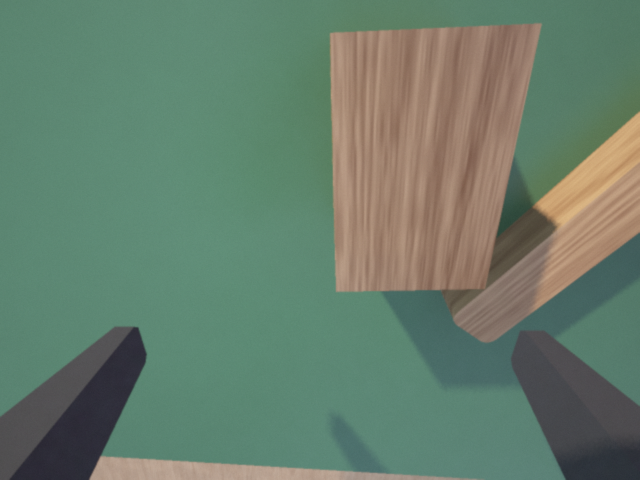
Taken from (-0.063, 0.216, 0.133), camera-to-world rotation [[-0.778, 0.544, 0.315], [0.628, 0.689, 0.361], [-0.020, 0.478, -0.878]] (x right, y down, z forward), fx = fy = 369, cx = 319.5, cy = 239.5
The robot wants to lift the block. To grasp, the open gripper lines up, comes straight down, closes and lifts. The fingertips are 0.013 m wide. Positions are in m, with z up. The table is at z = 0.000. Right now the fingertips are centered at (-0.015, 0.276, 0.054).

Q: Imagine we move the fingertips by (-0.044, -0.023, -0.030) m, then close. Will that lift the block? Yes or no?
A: Yes

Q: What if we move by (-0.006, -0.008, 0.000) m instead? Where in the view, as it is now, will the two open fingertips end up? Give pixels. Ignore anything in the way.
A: (134, 314) and (524, 318)

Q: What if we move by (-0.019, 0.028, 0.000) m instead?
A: (255, 366) and (616, 370)

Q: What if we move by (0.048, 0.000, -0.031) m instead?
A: (102, 339) and (367, 342)
